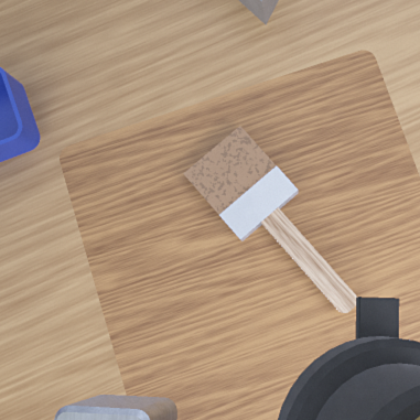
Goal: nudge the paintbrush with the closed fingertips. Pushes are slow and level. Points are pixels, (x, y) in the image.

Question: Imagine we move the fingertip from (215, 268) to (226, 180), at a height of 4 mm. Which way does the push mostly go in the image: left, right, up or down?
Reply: up

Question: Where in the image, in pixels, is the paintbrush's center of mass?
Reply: (264, 209)

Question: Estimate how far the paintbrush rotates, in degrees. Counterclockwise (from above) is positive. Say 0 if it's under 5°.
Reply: -21
